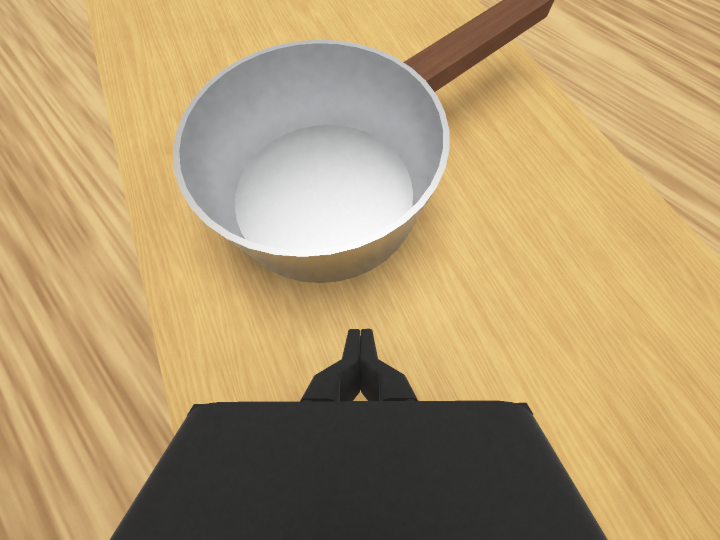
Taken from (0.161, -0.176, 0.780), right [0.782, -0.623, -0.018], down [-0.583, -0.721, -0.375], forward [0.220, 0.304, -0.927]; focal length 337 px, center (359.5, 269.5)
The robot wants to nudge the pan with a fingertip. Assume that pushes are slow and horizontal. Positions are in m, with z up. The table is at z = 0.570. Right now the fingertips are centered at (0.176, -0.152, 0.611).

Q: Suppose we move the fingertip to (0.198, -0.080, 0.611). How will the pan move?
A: It slides, and turns clockwise by about 10° (seen from above).

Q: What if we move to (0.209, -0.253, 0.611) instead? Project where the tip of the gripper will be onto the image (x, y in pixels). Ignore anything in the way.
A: (569, 483)

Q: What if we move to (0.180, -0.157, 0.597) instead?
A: (372, 352)

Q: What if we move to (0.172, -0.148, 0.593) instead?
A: (350, 349)

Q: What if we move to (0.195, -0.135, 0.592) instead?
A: (367, 307)
